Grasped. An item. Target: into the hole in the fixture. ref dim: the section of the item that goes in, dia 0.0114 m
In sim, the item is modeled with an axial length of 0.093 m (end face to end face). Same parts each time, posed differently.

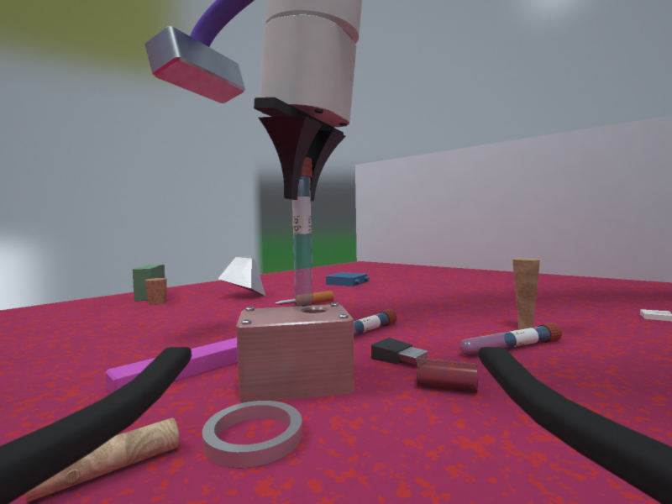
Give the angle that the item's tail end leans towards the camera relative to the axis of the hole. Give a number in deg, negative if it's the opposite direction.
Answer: -2
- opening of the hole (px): (314,309)
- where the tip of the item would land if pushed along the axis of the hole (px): (304,310)
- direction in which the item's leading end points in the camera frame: [0.02, 1.00, 0.02]

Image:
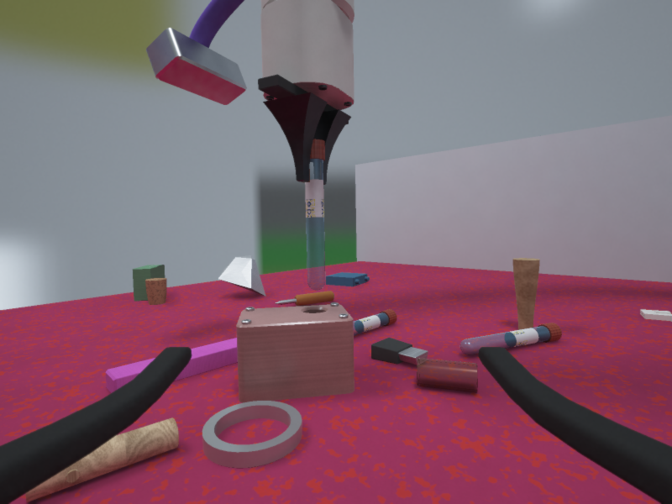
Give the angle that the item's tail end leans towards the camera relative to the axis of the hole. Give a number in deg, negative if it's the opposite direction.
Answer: 0
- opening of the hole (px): (314,309)
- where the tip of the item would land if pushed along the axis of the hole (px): (317,310)
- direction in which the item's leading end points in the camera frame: [0.02, 1.00, 0.05]

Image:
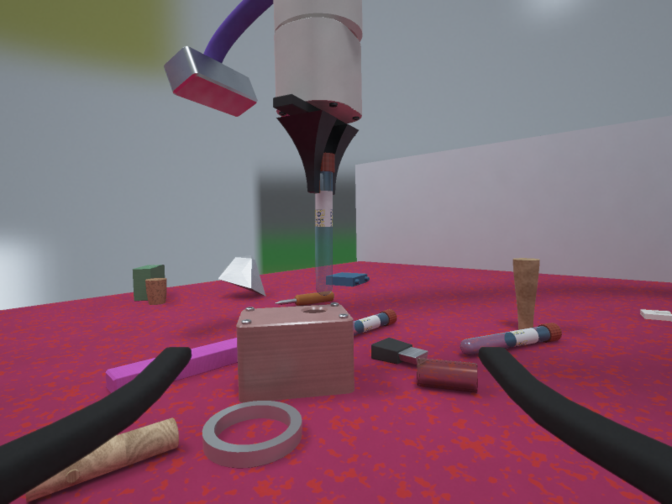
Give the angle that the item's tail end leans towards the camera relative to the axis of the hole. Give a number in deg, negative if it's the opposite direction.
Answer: 0
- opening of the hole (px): (314,309)
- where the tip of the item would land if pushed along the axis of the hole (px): (324,305)
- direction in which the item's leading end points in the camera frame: [0.00, 1.00, 0.06]

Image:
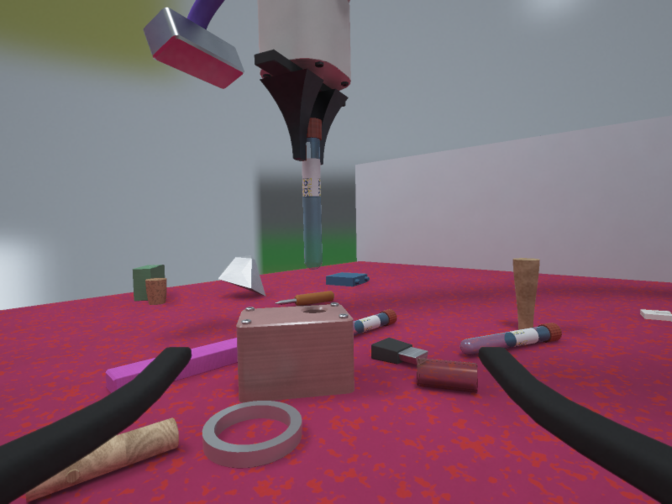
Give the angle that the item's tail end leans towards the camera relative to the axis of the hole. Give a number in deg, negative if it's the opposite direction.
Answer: 0
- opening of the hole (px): (314,309)
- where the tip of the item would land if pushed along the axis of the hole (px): (314,309)
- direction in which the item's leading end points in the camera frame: [0.02, 1.00, 0.05]

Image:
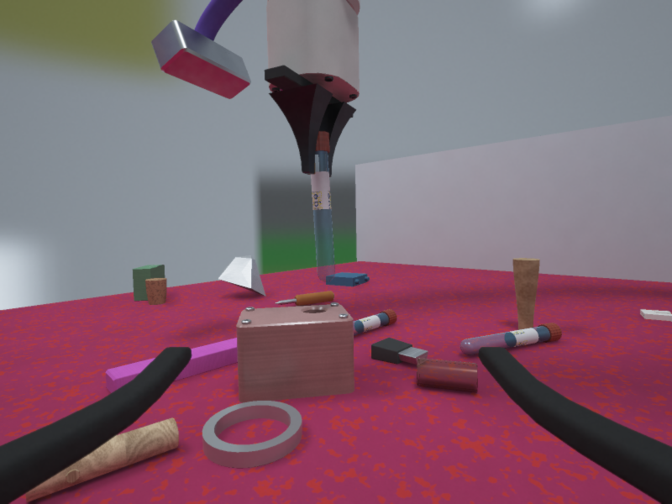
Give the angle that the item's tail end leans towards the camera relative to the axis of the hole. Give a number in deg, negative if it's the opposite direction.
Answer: 1
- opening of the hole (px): (314,309)
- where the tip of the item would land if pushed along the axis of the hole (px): (327,309)
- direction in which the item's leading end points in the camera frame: [0.06, 1.00, 0.06]

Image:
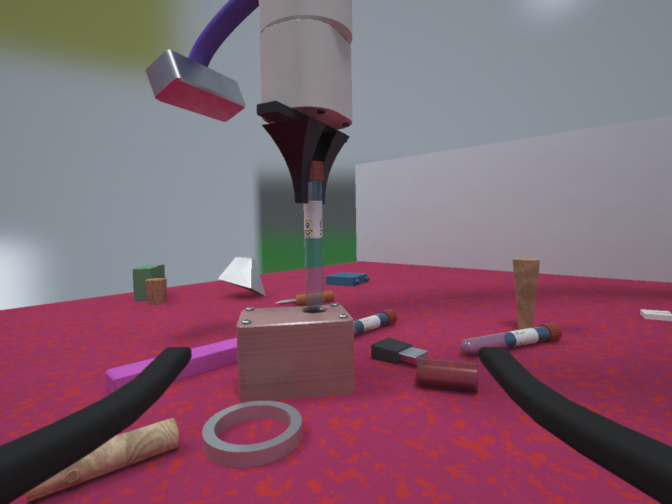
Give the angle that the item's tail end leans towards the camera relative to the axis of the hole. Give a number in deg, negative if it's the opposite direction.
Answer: 0
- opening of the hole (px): (314,309)
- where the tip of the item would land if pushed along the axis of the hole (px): (314,310)
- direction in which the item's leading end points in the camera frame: [0.02, 1.00, 0.05]

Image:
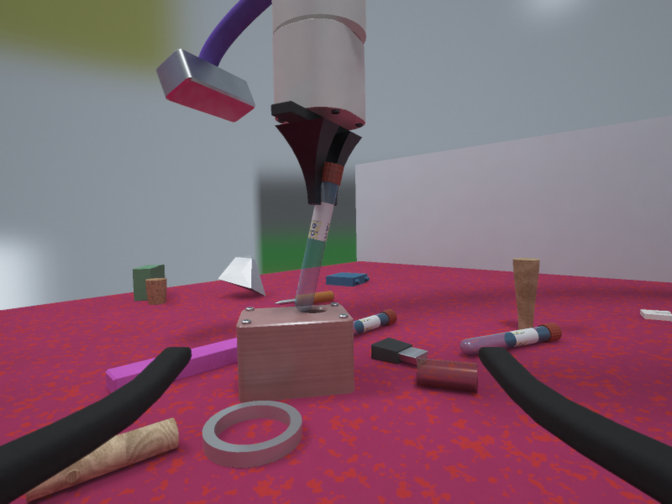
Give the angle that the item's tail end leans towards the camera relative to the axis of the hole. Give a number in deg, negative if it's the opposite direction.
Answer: 0
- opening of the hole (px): (314,309)
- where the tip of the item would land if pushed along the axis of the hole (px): (301,312)
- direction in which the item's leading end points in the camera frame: [-0.21, 0.98, 0.03]
